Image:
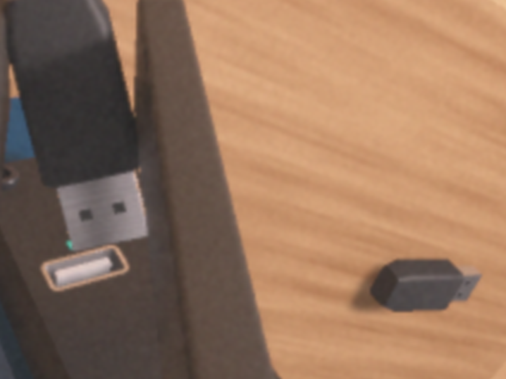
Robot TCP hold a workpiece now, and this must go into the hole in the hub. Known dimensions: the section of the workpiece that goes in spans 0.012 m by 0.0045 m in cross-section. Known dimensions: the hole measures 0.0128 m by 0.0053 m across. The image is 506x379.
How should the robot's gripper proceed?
Tilt the workpiece's rear end 17 deg right and 16 deg toward the camera, pivoting on its leading end. Turn it 22 deg counterclockwise, as seen from its rear end. Move the workpiece 4 mm left and 5 mm away from the camera. Then push it straight in.
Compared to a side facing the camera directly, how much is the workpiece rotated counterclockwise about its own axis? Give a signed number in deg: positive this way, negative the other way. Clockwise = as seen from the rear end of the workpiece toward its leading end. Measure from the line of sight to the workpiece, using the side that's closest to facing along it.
-6
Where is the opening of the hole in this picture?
[85, 267]
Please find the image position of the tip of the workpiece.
[110, 237]
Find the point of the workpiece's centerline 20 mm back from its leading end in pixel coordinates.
[81, 120]
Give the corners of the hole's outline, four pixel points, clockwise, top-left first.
[43, 266], [113, 247], [126, 269], [55, 288]
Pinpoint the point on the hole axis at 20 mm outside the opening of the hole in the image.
[91, 174]
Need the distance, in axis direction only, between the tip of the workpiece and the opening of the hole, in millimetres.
12 mm
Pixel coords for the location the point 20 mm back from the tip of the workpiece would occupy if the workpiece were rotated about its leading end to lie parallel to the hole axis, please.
[119, 136]
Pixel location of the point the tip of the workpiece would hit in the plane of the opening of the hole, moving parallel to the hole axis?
[106, 293]
